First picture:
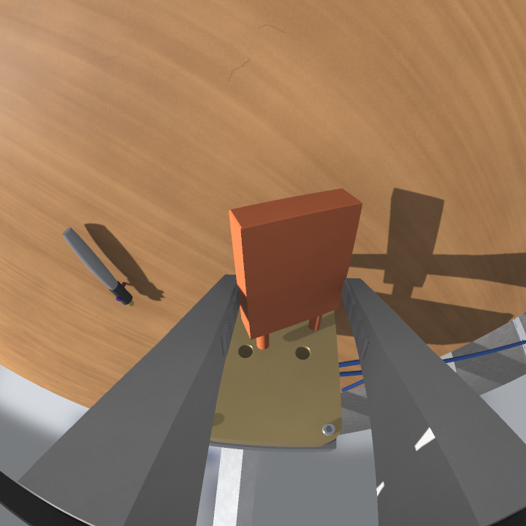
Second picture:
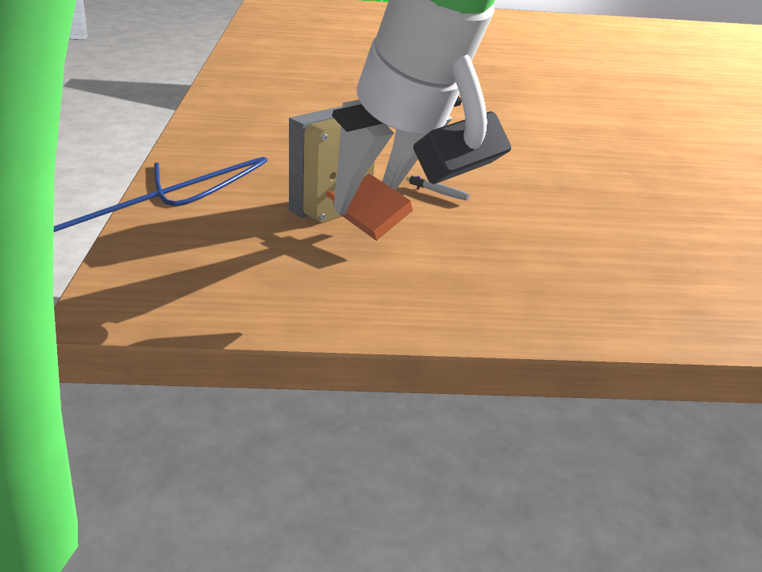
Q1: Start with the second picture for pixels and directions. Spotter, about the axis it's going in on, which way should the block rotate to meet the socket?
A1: Clockwise
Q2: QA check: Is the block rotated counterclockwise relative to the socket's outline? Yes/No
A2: Yes
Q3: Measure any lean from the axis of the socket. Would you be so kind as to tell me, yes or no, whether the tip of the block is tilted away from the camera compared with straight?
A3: No
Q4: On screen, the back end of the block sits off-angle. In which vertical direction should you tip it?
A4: Up
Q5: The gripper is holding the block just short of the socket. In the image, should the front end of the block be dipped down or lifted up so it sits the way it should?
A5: down
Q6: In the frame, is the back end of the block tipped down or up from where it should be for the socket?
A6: down
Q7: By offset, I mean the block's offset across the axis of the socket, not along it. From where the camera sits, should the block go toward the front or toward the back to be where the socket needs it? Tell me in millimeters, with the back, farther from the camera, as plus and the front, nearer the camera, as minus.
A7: +1 mm
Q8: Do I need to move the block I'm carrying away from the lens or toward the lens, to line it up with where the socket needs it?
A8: I need to move it away from the lens.
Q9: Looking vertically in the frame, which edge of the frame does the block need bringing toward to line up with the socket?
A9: The top edge
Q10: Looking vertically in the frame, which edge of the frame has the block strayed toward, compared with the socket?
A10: The bottom edge
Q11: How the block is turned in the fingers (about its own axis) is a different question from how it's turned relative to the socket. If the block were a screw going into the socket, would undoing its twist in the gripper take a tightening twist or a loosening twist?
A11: It would take a tightening twist of 26 degrees.
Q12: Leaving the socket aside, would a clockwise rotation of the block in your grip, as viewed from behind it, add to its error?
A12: No
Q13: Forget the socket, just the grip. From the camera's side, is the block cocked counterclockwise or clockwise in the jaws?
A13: counterclockwise
